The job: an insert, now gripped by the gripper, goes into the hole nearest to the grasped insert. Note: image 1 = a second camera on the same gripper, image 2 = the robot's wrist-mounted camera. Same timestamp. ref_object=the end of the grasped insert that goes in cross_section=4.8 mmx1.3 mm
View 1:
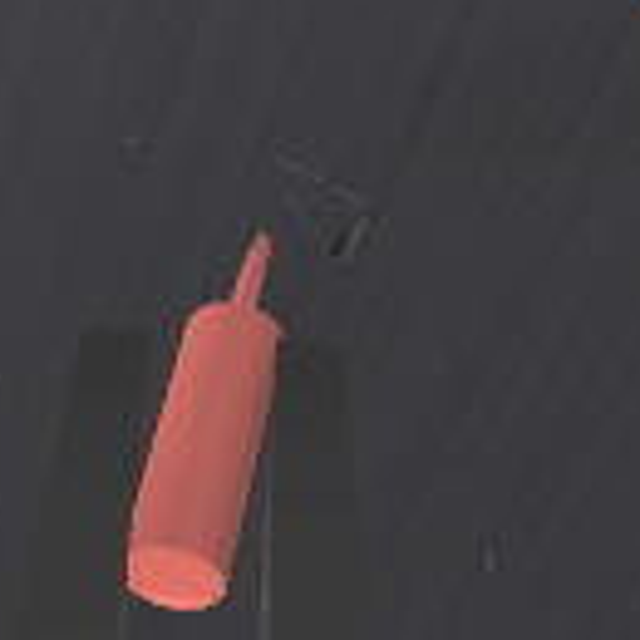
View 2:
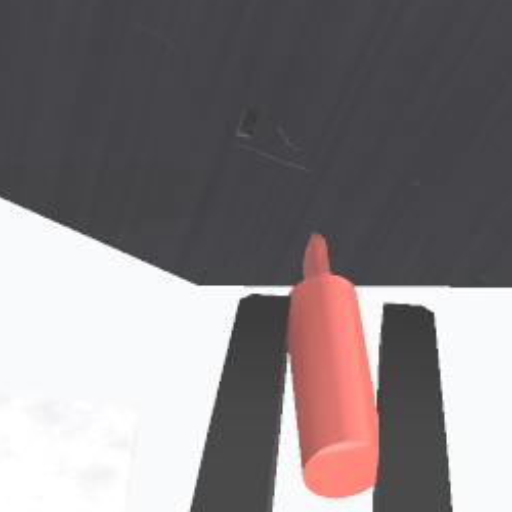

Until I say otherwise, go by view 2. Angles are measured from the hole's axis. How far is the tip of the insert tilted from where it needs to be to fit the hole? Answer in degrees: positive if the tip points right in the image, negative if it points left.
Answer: -9°
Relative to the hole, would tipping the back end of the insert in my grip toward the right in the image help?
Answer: No
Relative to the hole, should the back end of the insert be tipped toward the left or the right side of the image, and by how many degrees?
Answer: Toward the left side, 9 degrees
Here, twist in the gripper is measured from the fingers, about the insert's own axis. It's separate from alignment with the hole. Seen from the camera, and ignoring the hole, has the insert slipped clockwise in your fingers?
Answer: Yes
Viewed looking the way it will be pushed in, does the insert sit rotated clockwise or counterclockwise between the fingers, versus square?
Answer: clockwise
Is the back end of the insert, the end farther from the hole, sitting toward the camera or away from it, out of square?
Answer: Toward the camera
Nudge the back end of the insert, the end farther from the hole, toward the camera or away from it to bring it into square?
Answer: Away from it
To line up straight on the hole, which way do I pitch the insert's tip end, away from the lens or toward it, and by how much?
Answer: Toward the lens, 14°
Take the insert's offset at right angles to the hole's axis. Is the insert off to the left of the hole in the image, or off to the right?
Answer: It's off to the right.
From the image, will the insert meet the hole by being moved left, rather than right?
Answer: Yes
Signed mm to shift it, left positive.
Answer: 9.0 mm
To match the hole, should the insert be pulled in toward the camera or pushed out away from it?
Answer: Pulled in
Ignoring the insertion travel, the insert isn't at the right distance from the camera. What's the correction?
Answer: Bring it closer to the camera.
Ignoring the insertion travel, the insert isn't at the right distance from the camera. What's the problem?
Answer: It's too far from the camera.
